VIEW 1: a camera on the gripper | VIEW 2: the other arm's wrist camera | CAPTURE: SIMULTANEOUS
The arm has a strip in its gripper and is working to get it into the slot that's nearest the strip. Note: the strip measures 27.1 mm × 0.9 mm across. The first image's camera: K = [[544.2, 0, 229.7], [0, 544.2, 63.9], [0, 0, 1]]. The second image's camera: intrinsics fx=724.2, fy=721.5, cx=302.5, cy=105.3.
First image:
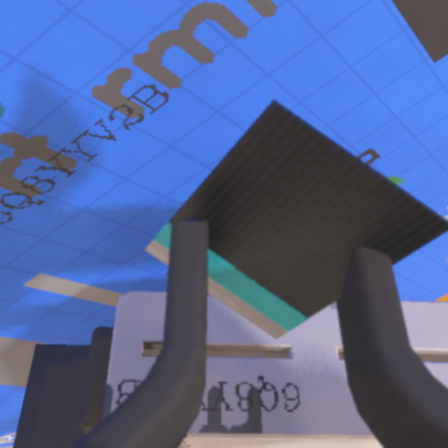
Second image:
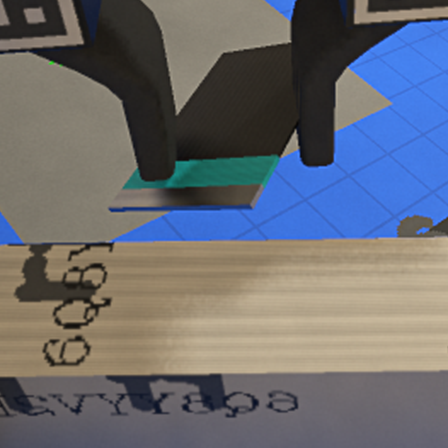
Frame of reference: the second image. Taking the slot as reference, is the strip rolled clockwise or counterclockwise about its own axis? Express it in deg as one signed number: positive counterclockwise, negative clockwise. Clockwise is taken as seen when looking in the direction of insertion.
-23
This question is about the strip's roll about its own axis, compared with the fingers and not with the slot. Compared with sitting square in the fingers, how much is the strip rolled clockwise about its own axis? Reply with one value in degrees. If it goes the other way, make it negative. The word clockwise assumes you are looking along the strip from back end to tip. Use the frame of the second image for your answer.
23
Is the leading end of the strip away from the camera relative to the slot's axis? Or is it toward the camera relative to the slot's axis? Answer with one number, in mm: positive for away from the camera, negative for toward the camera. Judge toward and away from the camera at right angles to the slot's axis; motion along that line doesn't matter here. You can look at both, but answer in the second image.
4.1
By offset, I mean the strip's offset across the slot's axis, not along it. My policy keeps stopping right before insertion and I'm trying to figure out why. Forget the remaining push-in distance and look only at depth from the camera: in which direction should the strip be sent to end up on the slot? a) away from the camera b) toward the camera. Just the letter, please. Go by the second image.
b
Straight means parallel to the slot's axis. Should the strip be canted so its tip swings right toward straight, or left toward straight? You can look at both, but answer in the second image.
Right
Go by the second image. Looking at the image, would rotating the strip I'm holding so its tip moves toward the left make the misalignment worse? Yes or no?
Yes
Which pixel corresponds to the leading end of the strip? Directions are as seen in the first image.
(211, 292)
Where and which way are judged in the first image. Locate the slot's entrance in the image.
(217, 350)
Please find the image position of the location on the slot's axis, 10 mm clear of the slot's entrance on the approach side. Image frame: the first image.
(223, 332)
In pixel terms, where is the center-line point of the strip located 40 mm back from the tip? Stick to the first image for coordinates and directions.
(353, 172)
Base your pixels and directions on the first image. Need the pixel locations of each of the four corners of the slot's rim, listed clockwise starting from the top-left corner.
(143, 342), (290, 346), (291, 358), (142, 354)
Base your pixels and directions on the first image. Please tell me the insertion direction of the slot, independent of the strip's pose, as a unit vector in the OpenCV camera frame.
[-0.12, 0.70, 0.71]
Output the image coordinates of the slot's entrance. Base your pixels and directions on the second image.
(177, 305)
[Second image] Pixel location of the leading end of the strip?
(175, 208)
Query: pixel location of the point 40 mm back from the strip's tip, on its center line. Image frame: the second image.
(277, 51)
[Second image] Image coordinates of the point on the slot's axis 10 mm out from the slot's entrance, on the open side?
(186, 240)
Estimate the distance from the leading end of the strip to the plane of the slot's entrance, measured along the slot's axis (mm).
18.4 mm
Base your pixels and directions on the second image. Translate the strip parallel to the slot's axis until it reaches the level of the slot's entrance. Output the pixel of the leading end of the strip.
(158, 320)
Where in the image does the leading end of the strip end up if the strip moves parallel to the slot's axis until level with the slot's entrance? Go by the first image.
(202, 330)
